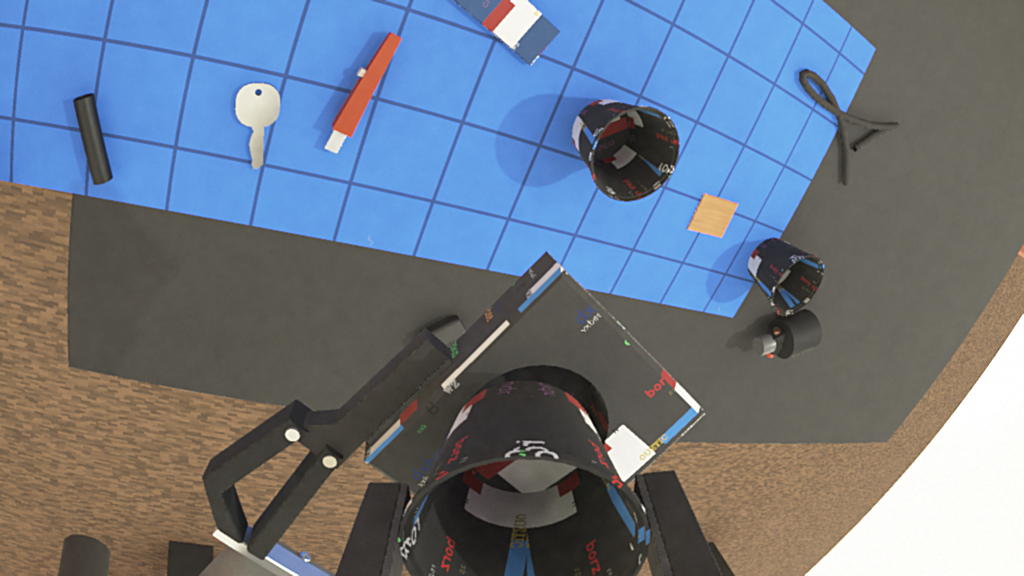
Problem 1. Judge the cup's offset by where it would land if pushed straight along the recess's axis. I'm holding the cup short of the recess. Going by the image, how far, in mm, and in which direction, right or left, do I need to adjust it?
3.7 mm, right
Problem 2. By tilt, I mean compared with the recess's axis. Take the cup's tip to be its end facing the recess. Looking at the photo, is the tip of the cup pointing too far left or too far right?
It's pointing too far right.
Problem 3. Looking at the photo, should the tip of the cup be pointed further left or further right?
It should be pointed further left.
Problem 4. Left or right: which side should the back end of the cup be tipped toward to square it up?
Right
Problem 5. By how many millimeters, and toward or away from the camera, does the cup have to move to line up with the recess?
2.4 mm away from the camera.
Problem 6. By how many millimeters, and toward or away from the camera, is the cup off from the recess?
2.4 mm toward the camera.
